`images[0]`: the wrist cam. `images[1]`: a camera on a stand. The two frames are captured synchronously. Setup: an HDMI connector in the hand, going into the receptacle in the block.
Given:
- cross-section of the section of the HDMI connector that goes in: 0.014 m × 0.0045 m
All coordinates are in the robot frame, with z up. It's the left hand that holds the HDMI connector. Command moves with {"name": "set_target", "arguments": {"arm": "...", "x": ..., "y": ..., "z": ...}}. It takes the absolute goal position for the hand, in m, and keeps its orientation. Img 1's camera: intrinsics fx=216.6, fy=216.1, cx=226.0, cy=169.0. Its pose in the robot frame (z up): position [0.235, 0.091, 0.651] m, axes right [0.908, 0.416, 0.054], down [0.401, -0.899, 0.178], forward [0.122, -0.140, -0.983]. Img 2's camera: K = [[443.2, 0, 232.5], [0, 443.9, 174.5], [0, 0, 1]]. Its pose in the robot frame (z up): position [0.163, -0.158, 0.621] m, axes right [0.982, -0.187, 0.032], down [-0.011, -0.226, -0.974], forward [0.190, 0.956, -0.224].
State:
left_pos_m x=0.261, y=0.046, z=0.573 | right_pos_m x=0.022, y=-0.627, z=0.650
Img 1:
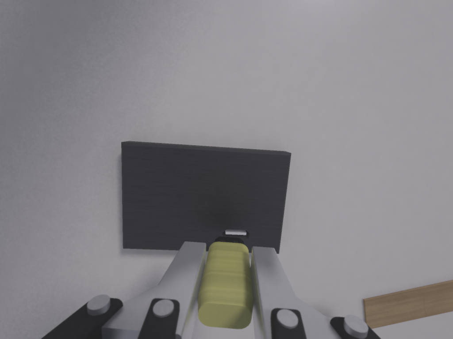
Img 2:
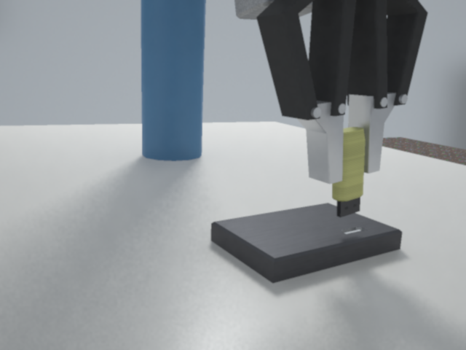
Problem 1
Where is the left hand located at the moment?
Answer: x=0.261, y=0.046, z=0.573

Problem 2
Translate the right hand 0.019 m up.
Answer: {"name": "set_target", "arguments": {"arm": "right", "x": 0.022, "y": -0.627, "z": 0.669}}
